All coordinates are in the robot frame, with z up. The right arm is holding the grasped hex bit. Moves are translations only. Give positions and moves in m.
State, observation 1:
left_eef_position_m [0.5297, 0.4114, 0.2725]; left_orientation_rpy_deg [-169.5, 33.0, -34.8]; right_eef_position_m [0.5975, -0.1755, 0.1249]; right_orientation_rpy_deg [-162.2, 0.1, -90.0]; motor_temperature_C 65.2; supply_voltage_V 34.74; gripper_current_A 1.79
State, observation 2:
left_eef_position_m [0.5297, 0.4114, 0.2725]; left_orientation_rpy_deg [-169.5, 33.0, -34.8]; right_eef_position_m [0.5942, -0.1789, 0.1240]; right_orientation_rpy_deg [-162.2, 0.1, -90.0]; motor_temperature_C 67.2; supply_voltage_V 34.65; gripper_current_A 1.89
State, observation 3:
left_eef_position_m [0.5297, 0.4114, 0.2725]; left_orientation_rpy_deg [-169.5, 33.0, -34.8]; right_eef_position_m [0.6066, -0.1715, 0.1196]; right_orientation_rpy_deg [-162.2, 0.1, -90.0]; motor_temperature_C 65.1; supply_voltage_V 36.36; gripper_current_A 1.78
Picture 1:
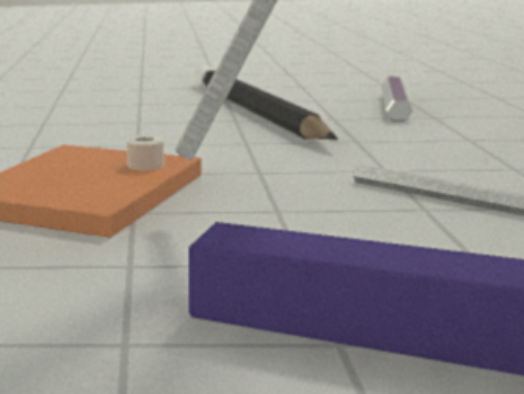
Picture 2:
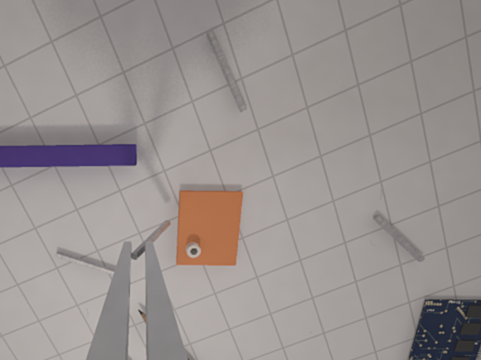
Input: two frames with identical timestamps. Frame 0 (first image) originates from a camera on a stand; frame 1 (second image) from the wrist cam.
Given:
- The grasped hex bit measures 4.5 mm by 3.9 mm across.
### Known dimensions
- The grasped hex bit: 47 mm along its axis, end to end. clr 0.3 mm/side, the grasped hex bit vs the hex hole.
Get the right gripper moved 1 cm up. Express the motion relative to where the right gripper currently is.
[0.0000, 0.0000, 0.0100]
